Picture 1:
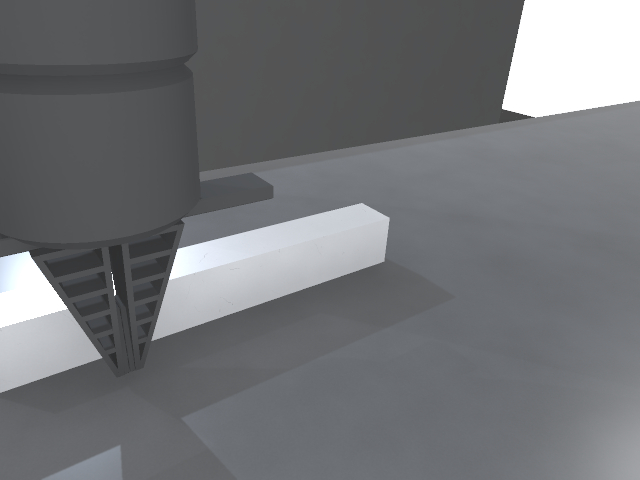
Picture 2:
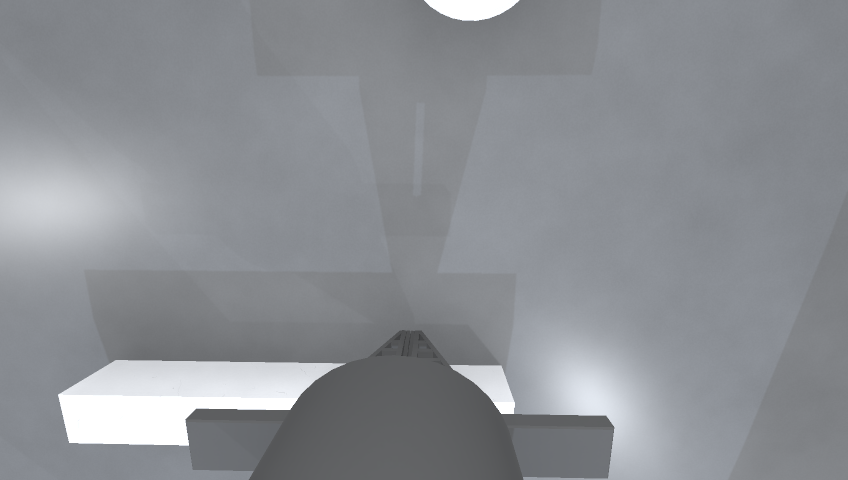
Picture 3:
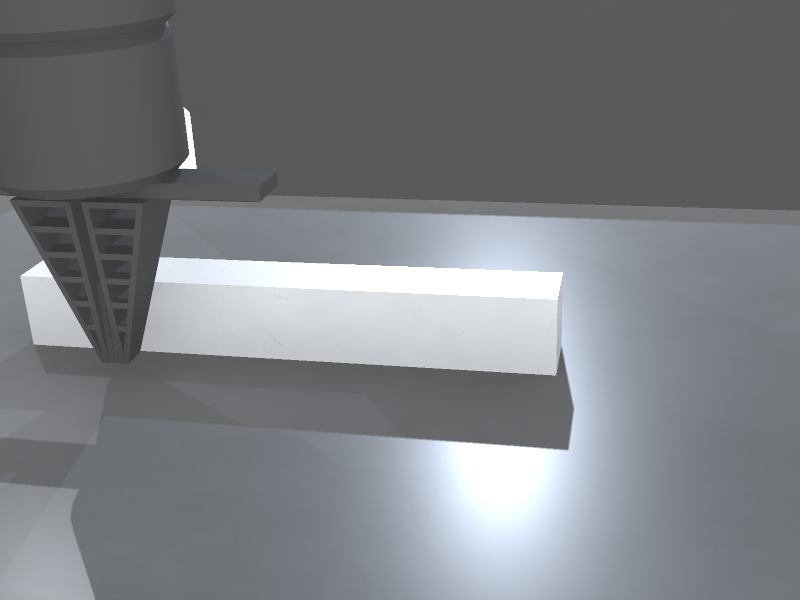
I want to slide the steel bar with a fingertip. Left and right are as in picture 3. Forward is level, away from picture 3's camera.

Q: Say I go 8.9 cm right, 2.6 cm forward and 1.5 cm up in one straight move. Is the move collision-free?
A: No.
